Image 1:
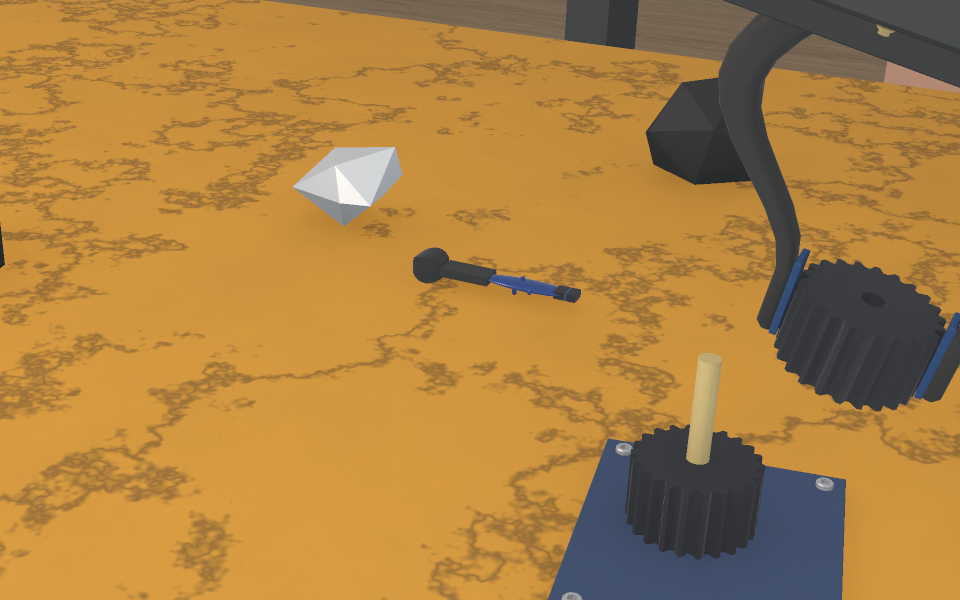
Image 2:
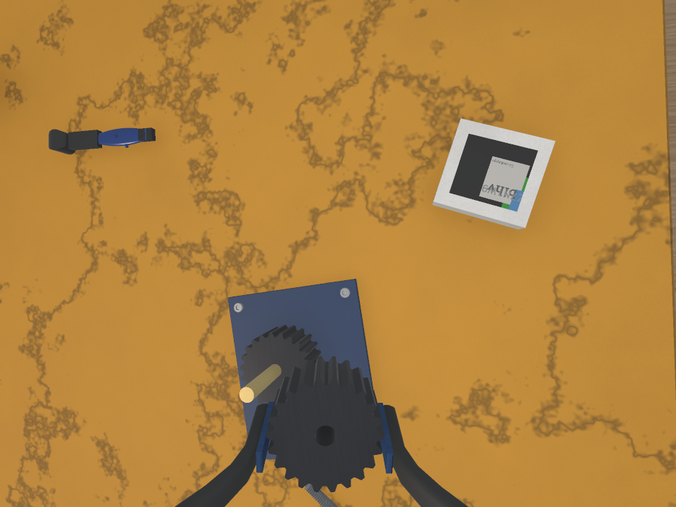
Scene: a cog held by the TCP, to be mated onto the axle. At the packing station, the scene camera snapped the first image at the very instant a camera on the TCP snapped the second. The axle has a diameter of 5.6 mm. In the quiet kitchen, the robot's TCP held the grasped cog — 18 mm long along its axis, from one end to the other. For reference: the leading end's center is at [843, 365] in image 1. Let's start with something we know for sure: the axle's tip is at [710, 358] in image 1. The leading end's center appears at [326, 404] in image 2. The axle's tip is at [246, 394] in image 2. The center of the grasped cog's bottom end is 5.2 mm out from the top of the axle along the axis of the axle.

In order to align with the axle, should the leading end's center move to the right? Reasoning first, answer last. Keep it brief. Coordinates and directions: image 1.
Leading end at [843, 365], axle at [710, 358]
Gap along the axis ≈ 5.2 mm
Pushed straight on, it lands at [840, 385]
Its miss has a component of 132.4 px to the right
Scale that way ≈ 4.43 px/mm
Offset = 132.4 / 4.43 = 29.9 mm
=> No
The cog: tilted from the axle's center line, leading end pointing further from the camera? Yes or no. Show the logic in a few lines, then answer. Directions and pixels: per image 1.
Leading end at [843, 365]
10 mm back along its center line: [859, 329]
If it were straight, that would be at [850, 325]
The difference has a component of 1.7 px nearer to the camera
At about 1.85 px/mm, that's 1.7 / 1.85 = 0.9 mm
Its back end leans asin(0.9 / 10) = 5° that way, so its leading end points further from the camera
=> Yes
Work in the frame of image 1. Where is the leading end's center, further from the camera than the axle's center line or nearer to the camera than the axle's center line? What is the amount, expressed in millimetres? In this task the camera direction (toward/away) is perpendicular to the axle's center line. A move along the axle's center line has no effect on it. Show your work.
Image 1: leading end at [843, 365], axle at [710, 358]
Image 2: leading end at [326, 404], axle at [246, 394]
Let g be the gap along the axis, d the offset away from image 1's camera, and s the offset to the right in image 1
s ≈ 29.9 mm
In image 1 it looks 2.3 mm out along the axis: 0.9 g + 0.44 d - 0.02 s = 2.3
In image 2 it looks 19.0 mm across the axis (down is positive): -0.85 d + 0.53 s = 19.0
Solving: g = 5.0 mm, d = -3.7 mm
=> Nearer, 3.7 mm
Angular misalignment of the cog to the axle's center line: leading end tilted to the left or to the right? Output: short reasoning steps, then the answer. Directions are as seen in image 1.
Leading end at [843, 365]
10 mm back along its center line: [859, 329]
If it were straight, that would be at [850, 325]
The difference has a component of 9.6 px to the right
At about 4.68 px/mm, that's 9.6 / 4.68 = 2.1 mm
Its back end leans asin(2.1 / 10) = 12° that way, so its leading end points to the left
=> Left
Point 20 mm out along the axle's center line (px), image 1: [719, 280]
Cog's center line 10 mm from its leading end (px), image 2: [325, 420]
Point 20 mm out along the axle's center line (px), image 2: [217, 419]
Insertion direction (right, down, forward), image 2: [0.20, 0.00, 0.98]
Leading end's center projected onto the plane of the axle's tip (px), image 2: [329, 398]
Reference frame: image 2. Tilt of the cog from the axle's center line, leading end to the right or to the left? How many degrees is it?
Left, 13 deg
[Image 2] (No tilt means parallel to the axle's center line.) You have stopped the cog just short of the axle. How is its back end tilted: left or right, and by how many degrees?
Right, 13°
